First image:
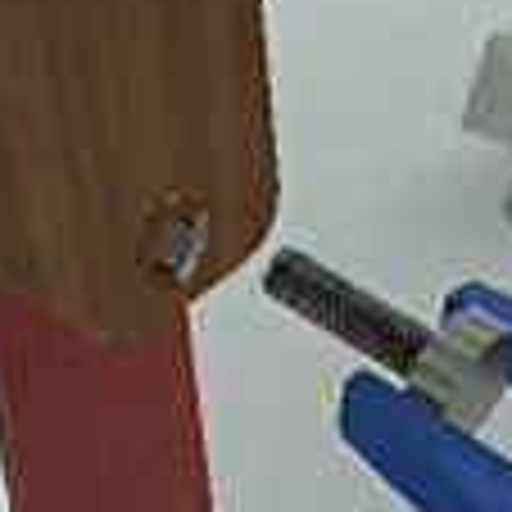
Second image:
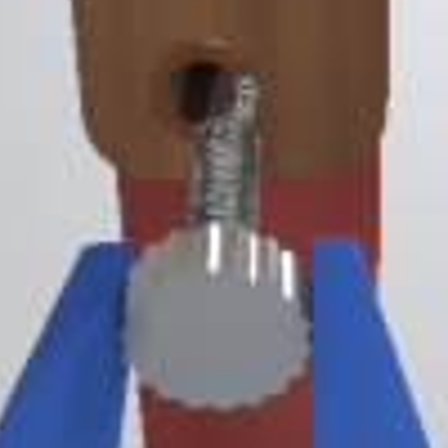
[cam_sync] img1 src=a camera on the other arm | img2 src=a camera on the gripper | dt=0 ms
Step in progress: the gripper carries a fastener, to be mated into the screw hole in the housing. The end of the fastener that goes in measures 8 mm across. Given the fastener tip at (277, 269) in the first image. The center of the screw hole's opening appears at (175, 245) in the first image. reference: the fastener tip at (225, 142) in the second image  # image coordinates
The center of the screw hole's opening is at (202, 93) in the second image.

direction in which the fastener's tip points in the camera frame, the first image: [-0.75, -0.48, 0.45]

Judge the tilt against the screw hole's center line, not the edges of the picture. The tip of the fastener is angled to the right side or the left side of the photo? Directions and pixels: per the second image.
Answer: It is angled to the left side.

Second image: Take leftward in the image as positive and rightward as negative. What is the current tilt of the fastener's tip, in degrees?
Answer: 3°
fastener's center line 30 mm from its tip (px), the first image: (452, 375)
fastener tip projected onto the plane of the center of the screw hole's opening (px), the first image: (194, 233)
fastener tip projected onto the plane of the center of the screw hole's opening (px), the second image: (232, 94)
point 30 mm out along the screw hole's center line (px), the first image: (341, 317)
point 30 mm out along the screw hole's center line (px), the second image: (182, 194)
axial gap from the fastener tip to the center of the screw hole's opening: 15.5 mm

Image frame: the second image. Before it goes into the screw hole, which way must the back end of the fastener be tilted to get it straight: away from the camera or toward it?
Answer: The back end must be tilted 11° toward the camera.
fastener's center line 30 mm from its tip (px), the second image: (216, 311)

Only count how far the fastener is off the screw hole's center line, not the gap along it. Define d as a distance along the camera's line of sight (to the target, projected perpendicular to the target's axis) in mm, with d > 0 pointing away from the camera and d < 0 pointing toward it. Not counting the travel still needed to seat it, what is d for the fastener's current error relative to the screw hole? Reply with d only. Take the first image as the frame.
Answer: 2.9

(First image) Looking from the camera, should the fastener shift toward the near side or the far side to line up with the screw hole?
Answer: Near side
